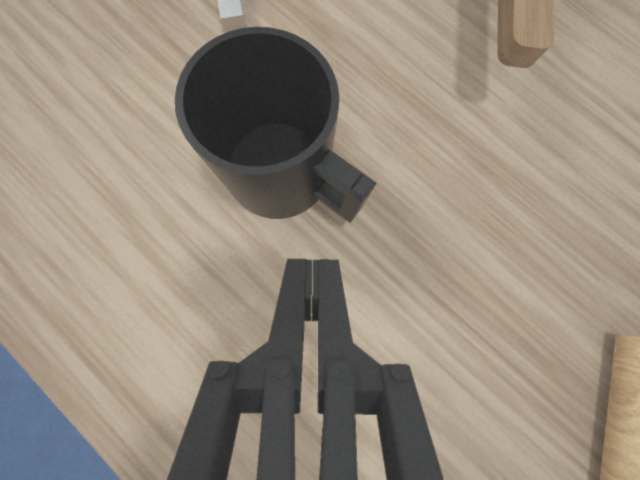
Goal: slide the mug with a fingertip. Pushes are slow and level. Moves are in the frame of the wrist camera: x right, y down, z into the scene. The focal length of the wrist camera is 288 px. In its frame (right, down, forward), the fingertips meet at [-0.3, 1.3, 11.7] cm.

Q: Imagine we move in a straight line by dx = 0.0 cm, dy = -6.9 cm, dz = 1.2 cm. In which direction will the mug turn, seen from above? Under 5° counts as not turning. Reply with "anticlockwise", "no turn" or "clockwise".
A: anticlockwise
